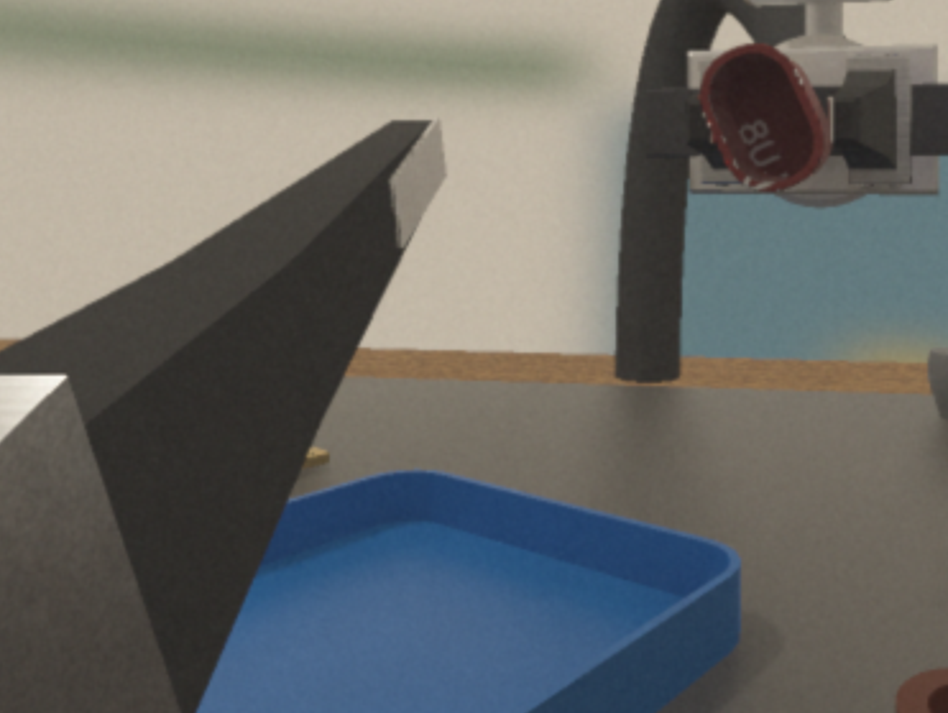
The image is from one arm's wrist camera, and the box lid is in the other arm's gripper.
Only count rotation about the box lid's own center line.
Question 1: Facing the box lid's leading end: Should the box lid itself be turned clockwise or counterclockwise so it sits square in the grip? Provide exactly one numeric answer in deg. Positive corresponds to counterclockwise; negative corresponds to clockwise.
-24
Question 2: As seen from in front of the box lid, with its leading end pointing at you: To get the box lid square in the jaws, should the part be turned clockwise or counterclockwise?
clockwise
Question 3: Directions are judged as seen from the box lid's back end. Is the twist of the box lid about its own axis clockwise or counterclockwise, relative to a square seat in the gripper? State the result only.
clockwise
